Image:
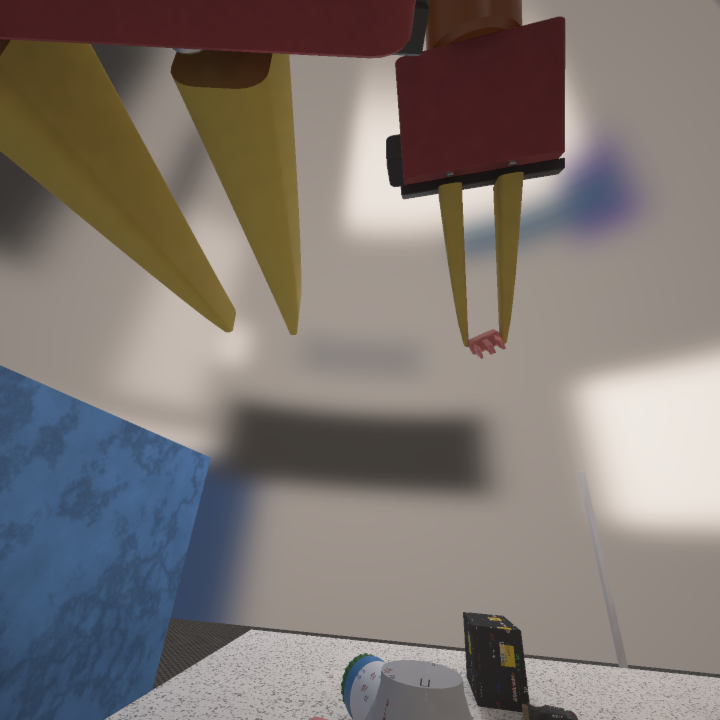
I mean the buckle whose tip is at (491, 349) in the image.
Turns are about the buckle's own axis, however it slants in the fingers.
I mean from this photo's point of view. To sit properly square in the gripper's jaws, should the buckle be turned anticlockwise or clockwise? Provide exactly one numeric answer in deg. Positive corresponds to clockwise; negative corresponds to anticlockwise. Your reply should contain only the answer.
21
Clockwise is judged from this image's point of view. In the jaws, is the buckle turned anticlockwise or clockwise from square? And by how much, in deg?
21° anticlockwise
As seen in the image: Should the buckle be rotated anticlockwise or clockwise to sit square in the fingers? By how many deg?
21° clockwise
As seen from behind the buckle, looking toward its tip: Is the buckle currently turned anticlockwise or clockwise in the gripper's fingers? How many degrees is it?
21° clockwise
